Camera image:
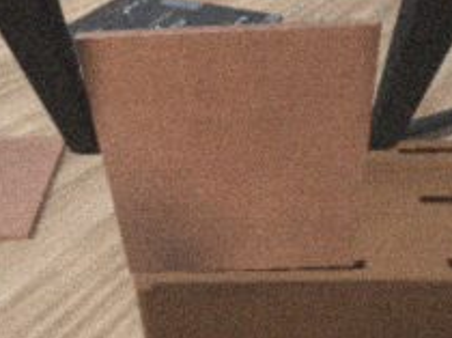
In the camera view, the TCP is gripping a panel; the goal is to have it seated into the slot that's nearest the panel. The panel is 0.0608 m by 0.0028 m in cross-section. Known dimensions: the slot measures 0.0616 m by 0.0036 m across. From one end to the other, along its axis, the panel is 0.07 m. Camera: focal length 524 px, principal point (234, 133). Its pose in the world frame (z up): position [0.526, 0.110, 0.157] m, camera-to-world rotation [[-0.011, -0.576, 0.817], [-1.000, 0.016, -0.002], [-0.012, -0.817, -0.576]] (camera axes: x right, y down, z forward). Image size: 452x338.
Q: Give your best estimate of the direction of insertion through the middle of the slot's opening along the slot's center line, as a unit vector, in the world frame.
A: [0.00, 0.00, -1.00]
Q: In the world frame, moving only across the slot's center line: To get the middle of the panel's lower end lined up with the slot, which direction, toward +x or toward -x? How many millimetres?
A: 6.4 mm +x
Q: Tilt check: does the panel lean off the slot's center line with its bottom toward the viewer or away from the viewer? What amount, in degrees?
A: 1 degree toward
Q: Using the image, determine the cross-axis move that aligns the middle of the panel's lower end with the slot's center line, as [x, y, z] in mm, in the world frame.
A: [6.4, -6.2, 0.0]
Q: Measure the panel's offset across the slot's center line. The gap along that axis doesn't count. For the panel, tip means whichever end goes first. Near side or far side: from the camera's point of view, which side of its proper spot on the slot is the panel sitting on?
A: Near side
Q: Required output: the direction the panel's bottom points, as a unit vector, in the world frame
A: [-0.01, -0.03, -1.00]
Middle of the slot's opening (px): (261, 266)
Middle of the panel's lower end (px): (241, 266)
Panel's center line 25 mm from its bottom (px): (237, 197)
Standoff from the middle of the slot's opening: 7.7 mm
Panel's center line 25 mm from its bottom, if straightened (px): (240, 198)
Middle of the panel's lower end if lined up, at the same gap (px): (262, 248)
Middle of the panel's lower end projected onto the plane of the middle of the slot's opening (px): (241, 284)
